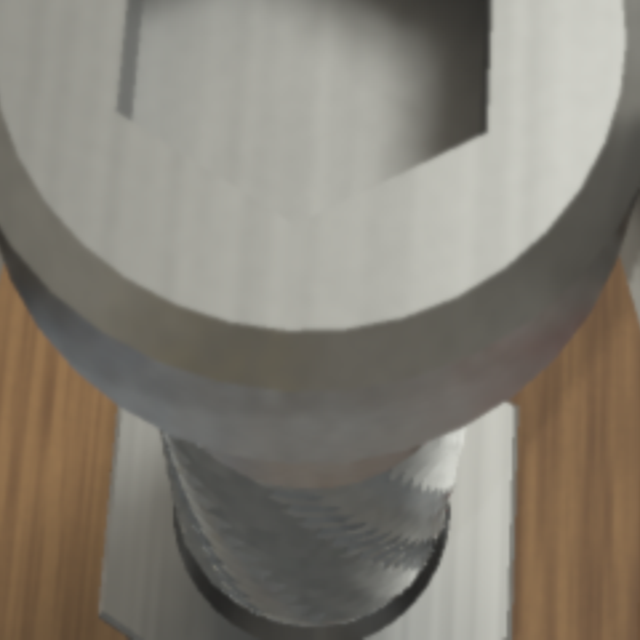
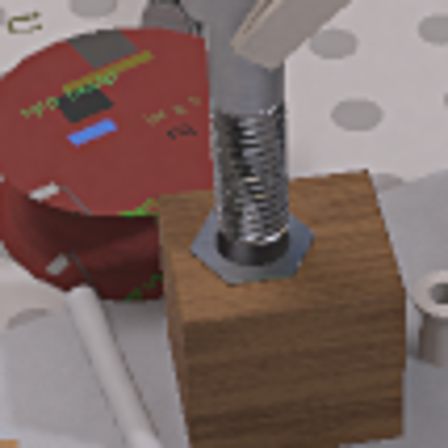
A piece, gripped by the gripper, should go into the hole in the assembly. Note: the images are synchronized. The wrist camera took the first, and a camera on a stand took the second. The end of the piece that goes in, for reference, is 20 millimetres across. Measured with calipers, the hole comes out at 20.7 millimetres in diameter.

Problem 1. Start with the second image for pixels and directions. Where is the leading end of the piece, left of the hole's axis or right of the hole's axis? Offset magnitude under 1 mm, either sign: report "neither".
neither
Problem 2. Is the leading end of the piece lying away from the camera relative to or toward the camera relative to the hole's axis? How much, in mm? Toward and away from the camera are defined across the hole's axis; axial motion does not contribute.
away, 0.2 mm
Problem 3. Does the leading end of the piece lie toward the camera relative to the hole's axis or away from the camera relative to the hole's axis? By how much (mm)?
away, 0.2 mm
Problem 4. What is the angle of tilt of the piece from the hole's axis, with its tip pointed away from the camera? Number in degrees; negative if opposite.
0
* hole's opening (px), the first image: (311, 507)
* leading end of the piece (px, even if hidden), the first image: (312, 493)
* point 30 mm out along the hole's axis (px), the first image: (309, 405)
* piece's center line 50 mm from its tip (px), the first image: (310, 291)
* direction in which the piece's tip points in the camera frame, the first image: [0.01, 0.42, 0.91]
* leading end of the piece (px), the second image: (252, 222)
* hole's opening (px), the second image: (252, 240)
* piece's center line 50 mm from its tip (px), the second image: (246, 73)
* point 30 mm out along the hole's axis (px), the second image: (248, 154)
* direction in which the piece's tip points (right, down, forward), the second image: [-0.02, 0.66, 0.75]
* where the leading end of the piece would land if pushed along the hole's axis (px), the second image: (253, 240)
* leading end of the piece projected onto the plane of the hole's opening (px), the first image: (312, 512)
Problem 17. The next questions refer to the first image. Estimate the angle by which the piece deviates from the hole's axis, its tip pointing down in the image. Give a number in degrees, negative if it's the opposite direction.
0
